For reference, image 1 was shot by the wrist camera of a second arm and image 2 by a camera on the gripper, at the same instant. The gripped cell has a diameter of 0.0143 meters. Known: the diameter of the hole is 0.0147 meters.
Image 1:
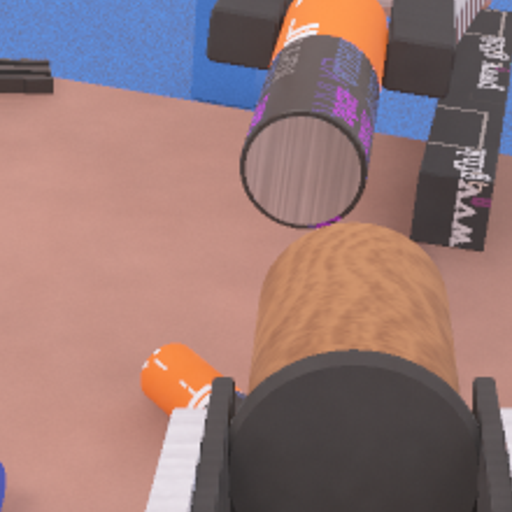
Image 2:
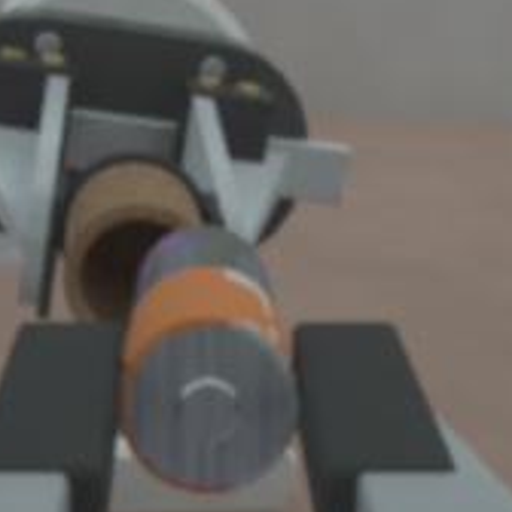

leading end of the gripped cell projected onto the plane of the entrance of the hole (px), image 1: (295, 259)
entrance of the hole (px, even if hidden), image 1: (353, 311)
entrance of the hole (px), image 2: (139, 279)

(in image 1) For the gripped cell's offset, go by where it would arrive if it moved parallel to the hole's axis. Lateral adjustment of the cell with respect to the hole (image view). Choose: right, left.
Right

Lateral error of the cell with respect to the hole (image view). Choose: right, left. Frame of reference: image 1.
Left
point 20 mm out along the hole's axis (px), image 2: (143, 321)
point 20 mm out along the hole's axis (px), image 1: (353, 235)

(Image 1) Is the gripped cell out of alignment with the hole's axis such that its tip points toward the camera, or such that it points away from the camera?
away

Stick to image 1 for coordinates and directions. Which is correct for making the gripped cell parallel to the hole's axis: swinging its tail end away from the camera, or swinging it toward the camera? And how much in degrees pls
away, 3°
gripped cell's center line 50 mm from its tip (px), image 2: (208, 407)
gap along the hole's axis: 25 mm
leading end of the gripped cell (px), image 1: (302, 171)
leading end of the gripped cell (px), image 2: (203, 290)
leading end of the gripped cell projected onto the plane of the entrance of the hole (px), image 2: (190, 241)

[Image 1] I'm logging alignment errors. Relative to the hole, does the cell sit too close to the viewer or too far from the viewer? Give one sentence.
It sits too close to the viewer.
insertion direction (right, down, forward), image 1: [0.00, 0.47, -0.88]

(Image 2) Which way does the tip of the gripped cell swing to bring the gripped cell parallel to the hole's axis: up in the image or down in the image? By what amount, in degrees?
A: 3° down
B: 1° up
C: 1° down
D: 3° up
D
